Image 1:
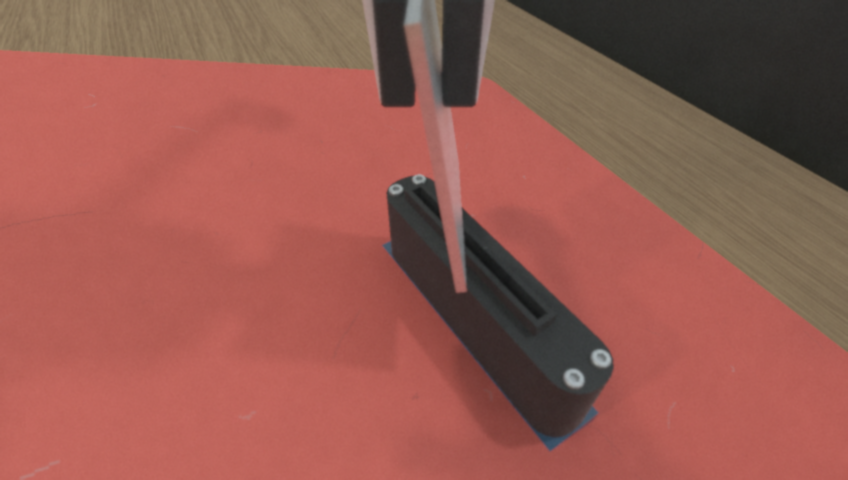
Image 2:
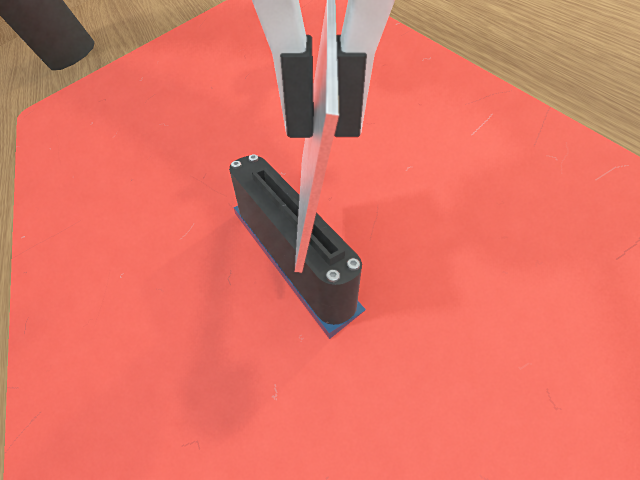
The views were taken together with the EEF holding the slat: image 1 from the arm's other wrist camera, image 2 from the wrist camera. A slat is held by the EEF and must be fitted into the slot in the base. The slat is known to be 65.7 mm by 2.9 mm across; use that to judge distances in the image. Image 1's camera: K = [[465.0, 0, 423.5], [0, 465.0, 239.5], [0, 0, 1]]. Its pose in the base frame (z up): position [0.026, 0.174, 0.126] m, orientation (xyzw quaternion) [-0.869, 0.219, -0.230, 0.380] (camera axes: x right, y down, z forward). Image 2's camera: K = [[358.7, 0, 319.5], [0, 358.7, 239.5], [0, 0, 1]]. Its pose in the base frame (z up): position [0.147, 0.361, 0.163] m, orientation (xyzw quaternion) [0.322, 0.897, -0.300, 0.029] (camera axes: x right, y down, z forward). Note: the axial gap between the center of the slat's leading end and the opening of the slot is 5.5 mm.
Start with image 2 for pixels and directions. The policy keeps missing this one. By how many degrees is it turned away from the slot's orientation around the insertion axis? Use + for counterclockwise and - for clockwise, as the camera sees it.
-34°
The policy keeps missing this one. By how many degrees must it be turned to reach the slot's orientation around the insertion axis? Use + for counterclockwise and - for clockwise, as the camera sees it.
34°
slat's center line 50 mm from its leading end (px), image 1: (433, 70)
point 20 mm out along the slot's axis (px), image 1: (476, 200)
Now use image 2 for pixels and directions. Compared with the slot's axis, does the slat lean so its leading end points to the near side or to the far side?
far side
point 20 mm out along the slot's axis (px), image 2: (290, 172)
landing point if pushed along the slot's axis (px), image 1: (457, 229)
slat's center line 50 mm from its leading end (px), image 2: (319, 111)
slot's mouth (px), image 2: (293, 207)
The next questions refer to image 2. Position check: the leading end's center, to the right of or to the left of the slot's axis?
right
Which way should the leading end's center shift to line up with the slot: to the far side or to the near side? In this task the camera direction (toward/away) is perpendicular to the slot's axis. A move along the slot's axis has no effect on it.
far side
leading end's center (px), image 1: (457, 217)
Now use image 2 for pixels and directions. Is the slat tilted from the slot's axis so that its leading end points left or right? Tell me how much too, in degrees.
left, 9°
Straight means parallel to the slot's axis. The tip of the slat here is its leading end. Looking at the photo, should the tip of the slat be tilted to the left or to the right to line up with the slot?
To the right.
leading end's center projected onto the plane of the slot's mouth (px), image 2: (302, 217)
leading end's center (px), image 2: (301, 208)
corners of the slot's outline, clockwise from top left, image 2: (256, 172), (263, 169), (338, 249), (330, 254)
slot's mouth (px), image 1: (471, 244)
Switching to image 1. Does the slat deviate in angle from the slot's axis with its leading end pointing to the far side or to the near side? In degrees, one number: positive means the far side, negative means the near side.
-5
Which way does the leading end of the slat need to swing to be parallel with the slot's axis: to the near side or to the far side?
far side
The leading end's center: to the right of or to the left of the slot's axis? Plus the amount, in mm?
left, 5.3 mm
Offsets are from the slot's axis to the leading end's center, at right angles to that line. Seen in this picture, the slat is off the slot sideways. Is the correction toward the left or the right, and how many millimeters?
Toward the right, 5.3 mm
